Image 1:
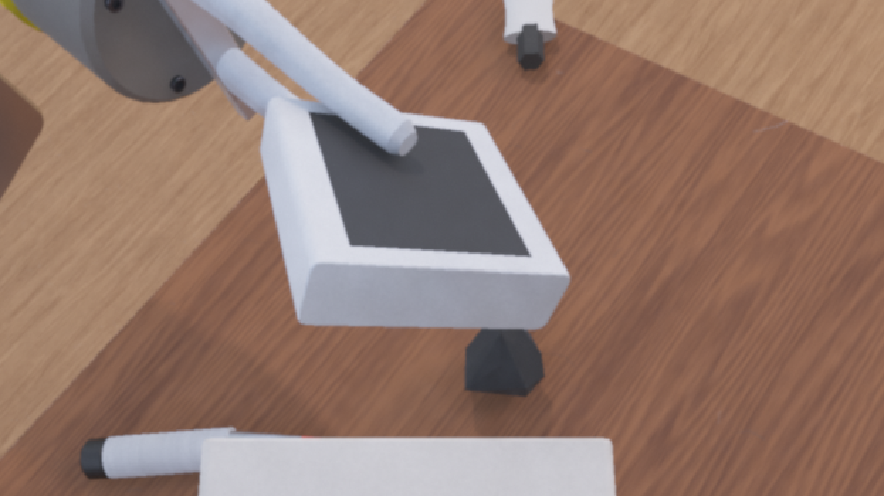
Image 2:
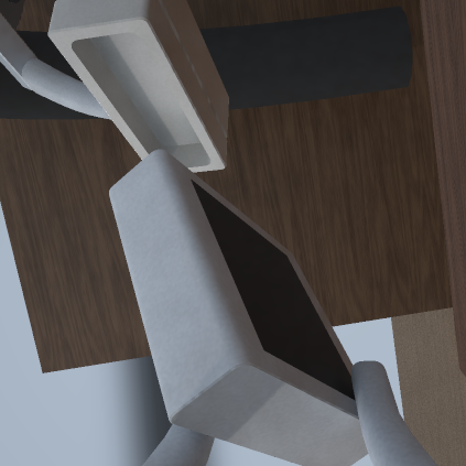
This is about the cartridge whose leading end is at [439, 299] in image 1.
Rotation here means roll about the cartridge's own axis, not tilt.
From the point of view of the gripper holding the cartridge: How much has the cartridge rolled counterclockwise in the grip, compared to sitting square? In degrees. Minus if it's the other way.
34
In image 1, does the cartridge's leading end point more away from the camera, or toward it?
Toward
